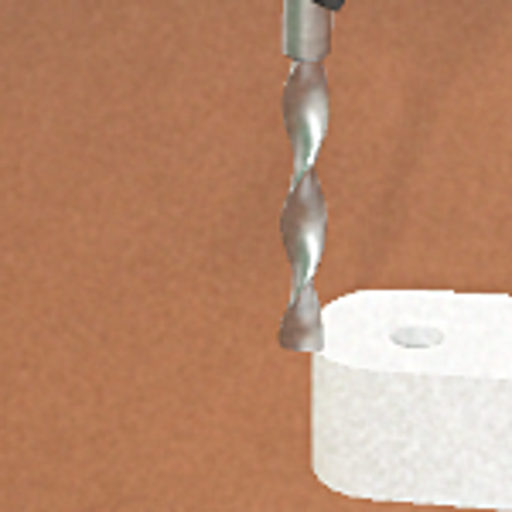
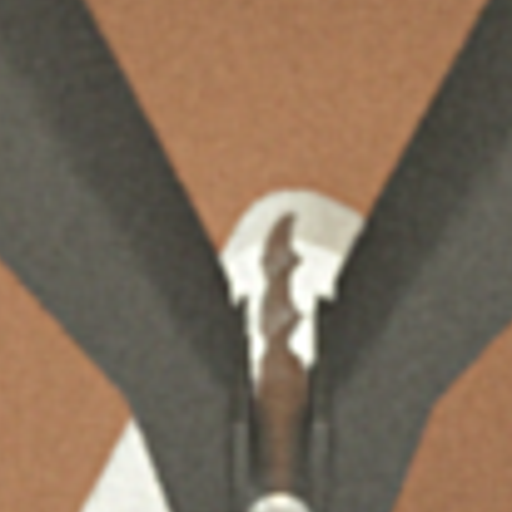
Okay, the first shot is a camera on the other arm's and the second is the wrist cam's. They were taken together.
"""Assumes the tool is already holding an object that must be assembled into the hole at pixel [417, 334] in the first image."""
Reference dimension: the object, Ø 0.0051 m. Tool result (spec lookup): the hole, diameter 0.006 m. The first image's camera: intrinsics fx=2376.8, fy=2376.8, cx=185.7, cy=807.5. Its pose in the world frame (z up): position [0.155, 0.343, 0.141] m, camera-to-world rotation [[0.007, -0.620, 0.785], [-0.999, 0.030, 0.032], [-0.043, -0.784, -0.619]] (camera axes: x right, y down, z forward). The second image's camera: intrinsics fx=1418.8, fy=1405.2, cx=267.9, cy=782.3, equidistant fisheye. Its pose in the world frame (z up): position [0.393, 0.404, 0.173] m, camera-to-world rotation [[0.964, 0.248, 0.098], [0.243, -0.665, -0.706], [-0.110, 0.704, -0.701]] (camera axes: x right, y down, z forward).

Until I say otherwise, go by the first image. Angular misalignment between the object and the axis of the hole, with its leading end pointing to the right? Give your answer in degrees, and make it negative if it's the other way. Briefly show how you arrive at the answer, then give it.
Leading end at [301, 347]
30 mm back along its center line: [306, 74]
If it were straight, that would be at [297, 85]
The difference has a component of 8.1 px to the right
At about 9.64 px/mm, that's 8.1 / 9.64 = 0.8 mm
Its tail end leans asin(0.8 / 30) = 2° that way, so its leading end points to the left
So: -2
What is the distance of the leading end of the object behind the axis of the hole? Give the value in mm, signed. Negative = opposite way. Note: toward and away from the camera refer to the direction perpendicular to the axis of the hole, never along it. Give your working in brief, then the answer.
The first image: leading end at [301, 347], hole at [417, 334]
The second image: leading end at [282, 227], hole at [277, 325]
Let g be the gap along the axis, d the offset away from the first image's camera, and s the offset to the right in the first image
s ≈ -12.9 mm
In the first image it looks -1.5 mm out along the axis: 0.89 g + 0.46 d + 0.01 s = -1.5
In the second image it looks -2.2 mm across the axis (right is positive): 1.0 d - 0.09 s = -2.2
Solving: g = 0.2 mm, d = -3.4 mm
So: -3.4
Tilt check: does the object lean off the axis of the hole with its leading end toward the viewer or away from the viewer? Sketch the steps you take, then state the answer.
Leading end at [301, 347]
30 mm back along its center line: [306, 74]
If it were straight, that would be at [297, 85]
The difference has a component of 12.2 px away from the viewer
At about 3.67 px/mm, that's 12.2 / 3.67 = 3.3 mm
Its tail end leans asin(3.3 / 30) = 6° that way, so its leading end points toward the viewer
So: toward
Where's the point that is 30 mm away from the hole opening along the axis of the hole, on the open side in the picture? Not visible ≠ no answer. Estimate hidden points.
[422, 72]
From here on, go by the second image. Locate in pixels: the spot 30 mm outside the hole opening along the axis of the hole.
[247, 449]
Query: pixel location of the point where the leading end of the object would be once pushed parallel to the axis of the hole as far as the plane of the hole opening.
[282, 226]
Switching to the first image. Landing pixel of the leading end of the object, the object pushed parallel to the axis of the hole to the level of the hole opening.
[301, 350]
